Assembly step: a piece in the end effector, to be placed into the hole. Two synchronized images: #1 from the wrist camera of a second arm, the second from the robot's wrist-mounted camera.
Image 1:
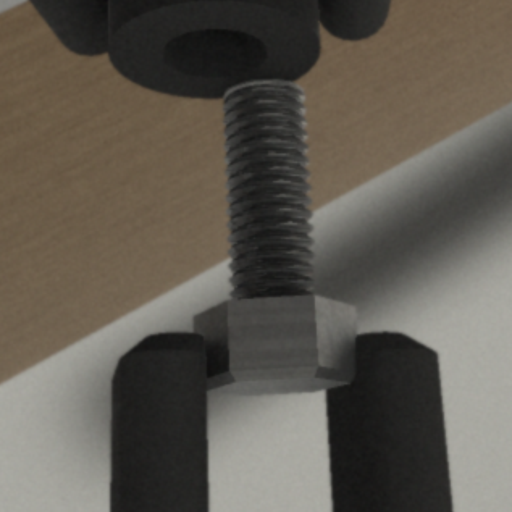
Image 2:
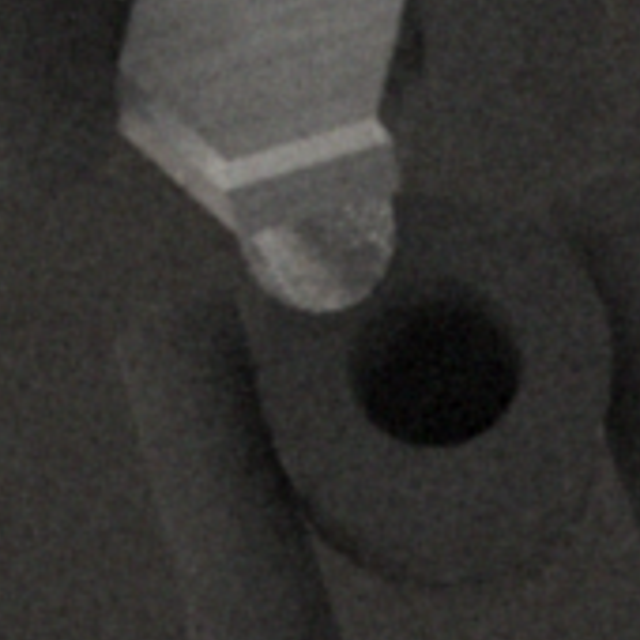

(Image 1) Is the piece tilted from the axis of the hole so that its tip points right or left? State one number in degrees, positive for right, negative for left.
0
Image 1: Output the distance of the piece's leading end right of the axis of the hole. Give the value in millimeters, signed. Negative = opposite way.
4.3
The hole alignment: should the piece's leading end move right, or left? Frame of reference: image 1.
Left
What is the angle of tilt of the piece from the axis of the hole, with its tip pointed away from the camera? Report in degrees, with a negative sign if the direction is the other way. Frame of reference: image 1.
-2
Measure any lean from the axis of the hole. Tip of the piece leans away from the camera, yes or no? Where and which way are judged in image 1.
No
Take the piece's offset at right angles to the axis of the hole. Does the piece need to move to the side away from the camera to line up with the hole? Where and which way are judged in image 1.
No
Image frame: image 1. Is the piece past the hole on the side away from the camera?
Yes
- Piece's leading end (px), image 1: (263, 93)
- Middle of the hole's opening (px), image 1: (215, 54)
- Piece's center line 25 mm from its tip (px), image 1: (276, 359)
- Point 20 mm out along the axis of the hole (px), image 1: (220, 276)
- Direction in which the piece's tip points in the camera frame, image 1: [-0.05, -0.95, 0.31]
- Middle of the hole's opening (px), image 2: (434, 361)
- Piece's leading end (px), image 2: (321, 242)
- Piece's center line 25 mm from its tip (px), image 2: (270, 46)
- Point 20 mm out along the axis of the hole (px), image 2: (423, 248)
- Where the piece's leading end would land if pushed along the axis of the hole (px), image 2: (321, 243)
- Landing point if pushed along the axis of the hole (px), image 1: (263, 90)
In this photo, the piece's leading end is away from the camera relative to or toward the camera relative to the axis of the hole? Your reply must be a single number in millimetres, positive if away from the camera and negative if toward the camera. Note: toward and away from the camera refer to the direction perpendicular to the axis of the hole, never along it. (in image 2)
7.3
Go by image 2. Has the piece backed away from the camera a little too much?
Yes
